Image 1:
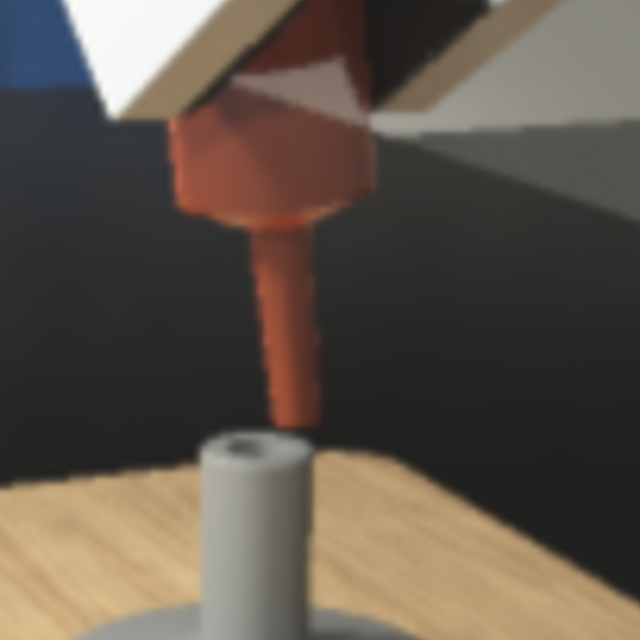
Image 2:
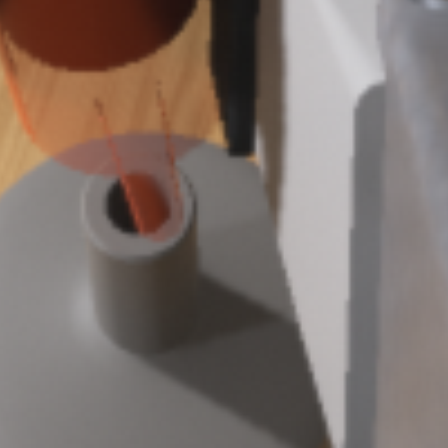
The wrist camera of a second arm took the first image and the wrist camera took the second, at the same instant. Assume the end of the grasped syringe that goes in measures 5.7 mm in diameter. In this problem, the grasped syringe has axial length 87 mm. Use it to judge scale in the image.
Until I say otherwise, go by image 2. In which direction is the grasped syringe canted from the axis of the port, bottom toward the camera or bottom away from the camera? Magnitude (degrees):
toward, 3.5°
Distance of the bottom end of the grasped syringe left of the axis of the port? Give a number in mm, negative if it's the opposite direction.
-2.0
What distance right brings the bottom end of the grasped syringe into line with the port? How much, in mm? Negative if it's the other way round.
-2.0
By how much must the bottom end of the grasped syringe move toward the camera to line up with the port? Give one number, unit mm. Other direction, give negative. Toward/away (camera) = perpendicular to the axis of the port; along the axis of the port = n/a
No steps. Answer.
-3.3
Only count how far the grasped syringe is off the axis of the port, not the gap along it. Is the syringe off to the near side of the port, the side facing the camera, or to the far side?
near
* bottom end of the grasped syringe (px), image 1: (297, 419)
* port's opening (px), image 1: (258, 447)
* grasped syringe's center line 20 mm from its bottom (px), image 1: (279, 223)
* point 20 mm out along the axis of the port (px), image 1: (263, 252)
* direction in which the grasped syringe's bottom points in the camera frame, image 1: [0.12, 0.94, 0.32]
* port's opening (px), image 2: (138, 203)
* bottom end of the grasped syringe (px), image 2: (160, 218)
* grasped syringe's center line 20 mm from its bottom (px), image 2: (128, 96)
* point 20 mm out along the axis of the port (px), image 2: (128, 93)
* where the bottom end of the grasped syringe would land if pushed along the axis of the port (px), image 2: (161, 235)
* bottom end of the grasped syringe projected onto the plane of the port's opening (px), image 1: (296, 451)
